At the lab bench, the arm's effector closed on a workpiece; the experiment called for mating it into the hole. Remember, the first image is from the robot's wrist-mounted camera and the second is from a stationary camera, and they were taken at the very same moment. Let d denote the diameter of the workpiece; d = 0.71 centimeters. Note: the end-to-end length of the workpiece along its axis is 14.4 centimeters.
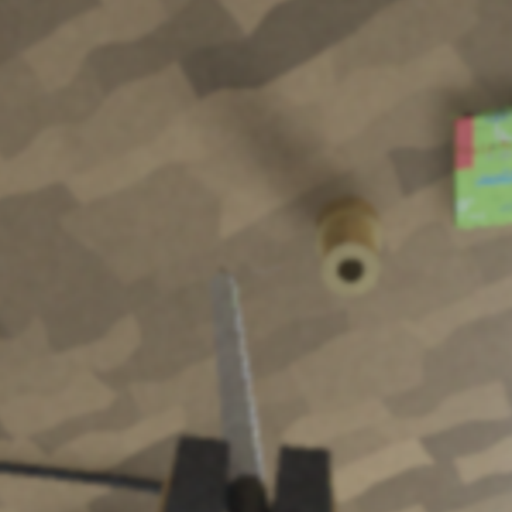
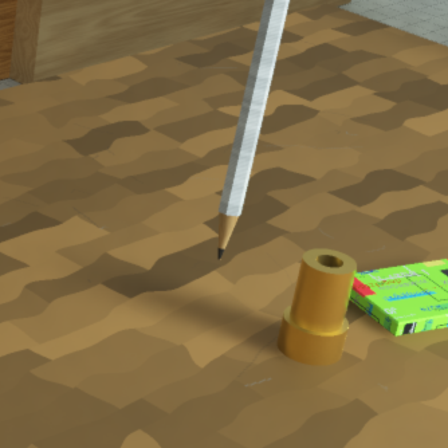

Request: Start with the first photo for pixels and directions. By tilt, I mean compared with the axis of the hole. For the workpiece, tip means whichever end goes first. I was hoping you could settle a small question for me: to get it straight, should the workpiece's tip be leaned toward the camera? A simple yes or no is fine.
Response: Yes

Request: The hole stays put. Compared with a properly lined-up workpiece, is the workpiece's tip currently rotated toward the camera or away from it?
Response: The tip is rotated 10° away from the camera.

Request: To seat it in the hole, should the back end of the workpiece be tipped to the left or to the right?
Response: left

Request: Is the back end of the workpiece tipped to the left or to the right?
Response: right

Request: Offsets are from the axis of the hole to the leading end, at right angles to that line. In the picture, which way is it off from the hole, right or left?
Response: left

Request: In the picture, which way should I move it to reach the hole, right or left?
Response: right

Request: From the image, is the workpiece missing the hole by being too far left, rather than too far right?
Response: Yes
